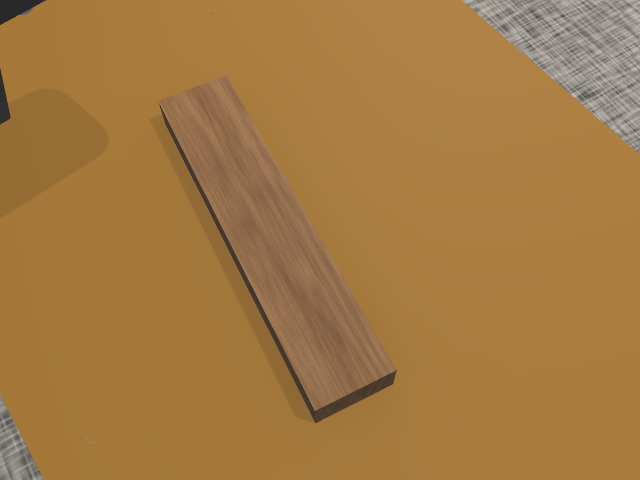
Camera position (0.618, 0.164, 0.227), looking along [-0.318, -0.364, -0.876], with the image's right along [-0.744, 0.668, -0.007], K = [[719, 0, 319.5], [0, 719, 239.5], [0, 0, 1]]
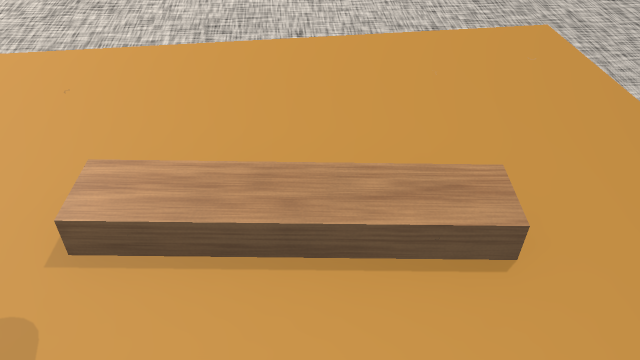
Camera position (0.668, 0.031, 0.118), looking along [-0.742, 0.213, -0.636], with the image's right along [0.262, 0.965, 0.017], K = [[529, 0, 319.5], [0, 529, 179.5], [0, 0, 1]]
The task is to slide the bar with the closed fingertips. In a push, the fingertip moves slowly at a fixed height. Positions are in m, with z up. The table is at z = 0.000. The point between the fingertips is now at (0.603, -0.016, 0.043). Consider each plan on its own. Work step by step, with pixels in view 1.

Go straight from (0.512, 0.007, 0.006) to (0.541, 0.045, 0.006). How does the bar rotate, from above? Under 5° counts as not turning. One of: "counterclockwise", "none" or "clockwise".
Center of mass: (266, 231)
Path: (260, 95) to (264, 198)
The line of the push goes through the center of mass.
The fingertip meets that side 68° from head-on, so it slides along it, and the force ends up right of the center of mass.
That turns it counterclockwise.
Answer: counterclockwise

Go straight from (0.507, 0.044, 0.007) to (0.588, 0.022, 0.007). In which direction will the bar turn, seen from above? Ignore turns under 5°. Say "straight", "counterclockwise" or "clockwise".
Center of mass: (266, 231)
Path: (330, 142) to (119, 230)
Looking along the push, its line passes 0.024 m right of the center of mass.
Pushing on the right turns it counterclockwise.
Answer: counterclockwise

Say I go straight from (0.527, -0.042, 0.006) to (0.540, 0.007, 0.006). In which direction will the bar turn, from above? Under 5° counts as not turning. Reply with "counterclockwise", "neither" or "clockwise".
Center of mass: (266, 231)
Path: (156, 47) to (202, 134)
Looking along the push, its line passes 0.004 m right of the center of mass.
That leaves almost no lever to turn it.
Answer: neither
